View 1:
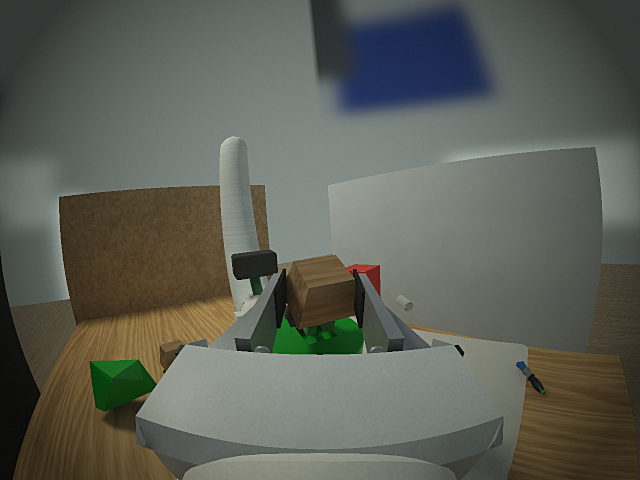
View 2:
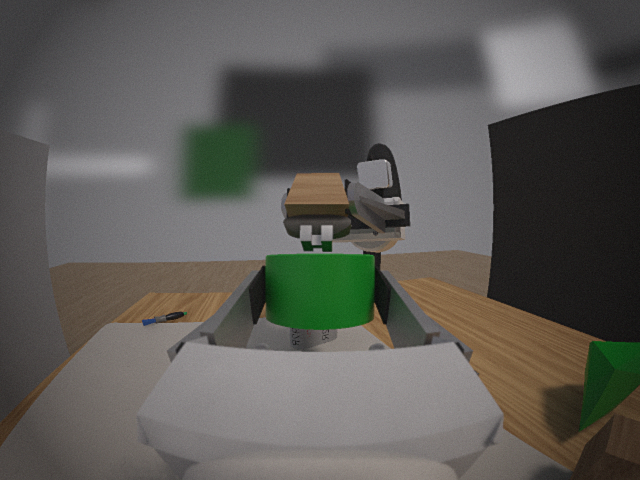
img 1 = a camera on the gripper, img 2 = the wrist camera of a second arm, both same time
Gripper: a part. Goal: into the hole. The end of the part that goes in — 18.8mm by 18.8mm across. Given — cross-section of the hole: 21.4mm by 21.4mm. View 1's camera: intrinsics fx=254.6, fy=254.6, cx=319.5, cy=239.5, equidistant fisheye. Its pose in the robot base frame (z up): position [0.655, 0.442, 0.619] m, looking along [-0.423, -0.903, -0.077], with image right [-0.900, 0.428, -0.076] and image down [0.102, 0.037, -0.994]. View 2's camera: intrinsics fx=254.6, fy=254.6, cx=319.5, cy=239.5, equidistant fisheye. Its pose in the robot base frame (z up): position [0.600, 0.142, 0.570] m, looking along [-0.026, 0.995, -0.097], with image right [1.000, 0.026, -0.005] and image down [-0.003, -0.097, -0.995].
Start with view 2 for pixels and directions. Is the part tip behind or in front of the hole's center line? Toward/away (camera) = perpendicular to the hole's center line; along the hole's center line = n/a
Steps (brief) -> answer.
View 2: leading end at (317, 246), hole at (317, 255)
View 1: leading end at (314, 323), hole at (315, 331)
Let g be the gap along the axis, d the offset away from view 2's camera, and s the offset to the right in view 2
s ≈ -0.2 mm
In view 2 it looks 5.6 mm out along the axis: 1.0 g - 0.04 d = 5.6
In view 1 it looks 5.6 mm out along the axis: 0.82 g - 0.51 d - 0.26 s = 5.6
Solving: g = 5.5 mm, d = -2.0 mm
Answer: in front
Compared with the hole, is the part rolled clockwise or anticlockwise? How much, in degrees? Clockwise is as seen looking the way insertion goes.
clockwise, 3°
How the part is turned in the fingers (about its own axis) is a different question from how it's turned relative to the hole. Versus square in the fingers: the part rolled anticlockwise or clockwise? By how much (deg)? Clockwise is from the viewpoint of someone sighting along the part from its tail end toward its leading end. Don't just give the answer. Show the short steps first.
Across its leading end, its midline runs from (302, 246) to (331, 246)
Square in the fingers, that would run from (304, 248) to (330, 244)
So it's rolled about 23° anticlockwise
Answer: anticlockwise, 23°
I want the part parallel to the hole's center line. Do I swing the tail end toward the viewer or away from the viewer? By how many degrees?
toward, 17°
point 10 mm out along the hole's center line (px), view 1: (315, 319)
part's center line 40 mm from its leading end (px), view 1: (322, 278)
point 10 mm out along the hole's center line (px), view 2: (317, 239)
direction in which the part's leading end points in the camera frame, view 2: [-0.02, 0.92, -0.39]
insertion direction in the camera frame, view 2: [0.00, 0.99, -0.10]
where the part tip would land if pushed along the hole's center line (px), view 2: (317, 255)
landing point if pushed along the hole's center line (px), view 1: (314, 330)
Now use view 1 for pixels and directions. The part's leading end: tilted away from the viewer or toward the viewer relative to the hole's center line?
away
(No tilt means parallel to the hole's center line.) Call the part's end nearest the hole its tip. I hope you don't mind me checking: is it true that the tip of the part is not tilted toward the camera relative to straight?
Yes
